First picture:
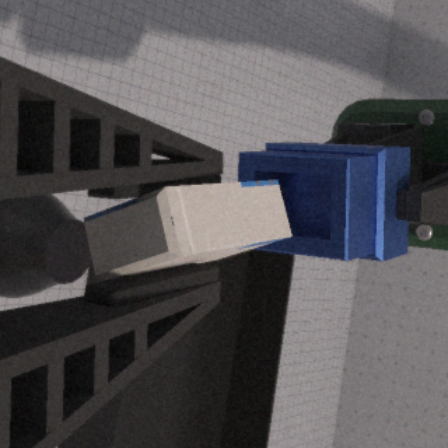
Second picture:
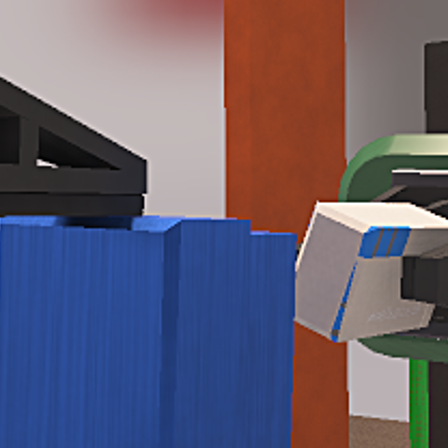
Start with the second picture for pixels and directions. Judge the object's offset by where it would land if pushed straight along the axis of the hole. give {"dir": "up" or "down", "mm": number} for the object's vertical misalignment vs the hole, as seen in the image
{"dir": "up", "mm": 7}
